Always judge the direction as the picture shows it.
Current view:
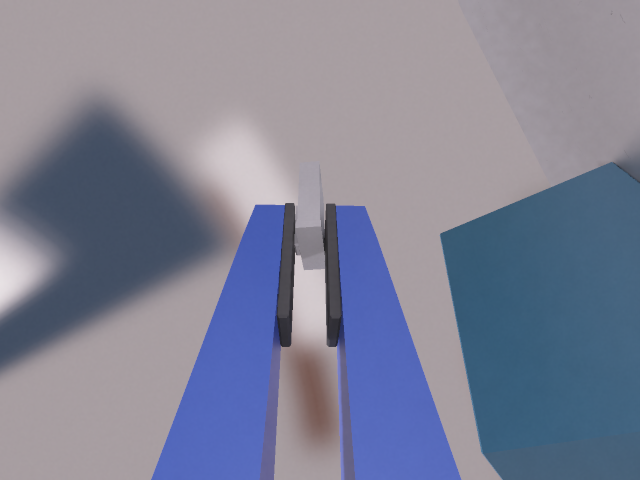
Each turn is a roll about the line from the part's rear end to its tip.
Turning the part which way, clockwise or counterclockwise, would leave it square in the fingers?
clockwise
